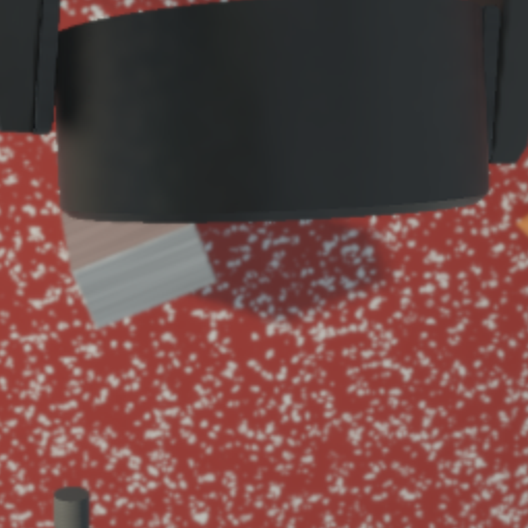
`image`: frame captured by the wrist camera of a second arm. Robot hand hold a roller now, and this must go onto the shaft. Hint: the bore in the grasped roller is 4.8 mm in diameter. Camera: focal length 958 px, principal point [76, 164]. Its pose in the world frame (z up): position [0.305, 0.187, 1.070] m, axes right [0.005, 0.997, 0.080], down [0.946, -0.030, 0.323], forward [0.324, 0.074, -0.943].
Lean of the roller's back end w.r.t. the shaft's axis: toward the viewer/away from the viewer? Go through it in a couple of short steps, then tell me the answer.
Leading end at [265, 206]
10 mm back along its center line: [260, 99]
If it were straight, that would be at [264, 99]
The difference has a component of 0.8 px away from the viewer
At about 1.13 px/mm, that's 0.8 / 1.13 = 0.7 mm
Its back end leans asin(0.7 / 10) = 4° that way, so its leading end points toward the viewer
Answer: Away

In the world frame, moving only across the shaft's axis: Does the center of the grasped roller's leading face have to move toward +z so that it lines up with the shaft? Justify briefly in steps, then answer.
Move to the right ≈ -18.9 mm, along [-0.04, 0.99, 0.16]
Move away from the viewer ≈ -0.6 mm, along [0.24, 0.16, -0.96]
z: -18.9 × 0.16 + -0.6 × -0.96 = -2.4 mm
Answer: No

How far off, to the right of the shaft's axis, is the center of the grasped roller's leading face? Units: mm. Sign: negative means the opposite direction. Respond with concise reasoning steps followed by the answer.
Leading end at [265, 206], shaft at [71, 493]
Gap along the axis ≈ 27.9 mm
Pushed straight on, it lands at [268, 493]
Its miss has a component of 196.6 px to the right
Scale that way ≈ 10.38 px/mm
Offset = 196.6 / 10.38 = 18.9 mm
Answer: 18.9

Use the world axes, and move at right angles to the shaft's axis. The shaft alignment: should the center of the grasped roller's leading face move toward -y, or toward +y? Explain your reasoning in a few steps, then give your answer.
Move to the right ≈ -18.9 mm, along [-0.04, 0.99, 0.16]
Move away from the viewer ≈ -0.6 mm, along [0.24, 0.16, -0.96]
y: -18.9 × 0.99 + -0.6 × 0.16 = -18.8 mm
Answer: -y

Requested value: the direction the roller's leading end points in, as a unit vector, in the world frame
[0.95, 0.02, 0.32]

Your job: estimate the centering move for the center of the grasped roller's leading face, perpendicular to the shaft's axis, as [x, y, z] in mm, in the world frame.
[0.6, -18.8, -2.4]

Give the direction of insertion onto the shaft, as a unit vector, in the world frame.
[0.97, 0.00, 0.25]

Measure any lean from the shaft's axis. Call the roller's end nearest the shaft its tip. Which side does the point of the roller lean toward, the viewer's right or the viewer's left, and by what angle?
The viewer's right, 2°

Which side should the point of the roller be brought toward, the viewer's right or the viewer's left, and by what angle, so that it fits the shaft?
The viewer's left, 2°

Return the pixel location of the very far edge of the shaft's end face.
[73, 486]

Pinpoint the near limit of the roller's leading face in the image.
[293, 221]

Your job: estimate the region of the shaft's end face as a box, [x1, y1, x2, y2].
[53, 486, 89, 501]

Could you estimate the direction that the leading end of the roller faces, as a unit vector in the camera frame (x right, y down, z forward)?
[0.05, 1.00, 0.01]

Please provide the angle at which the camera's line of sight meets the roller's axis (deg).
86°

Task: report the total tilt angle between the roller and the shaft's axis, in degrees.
4°
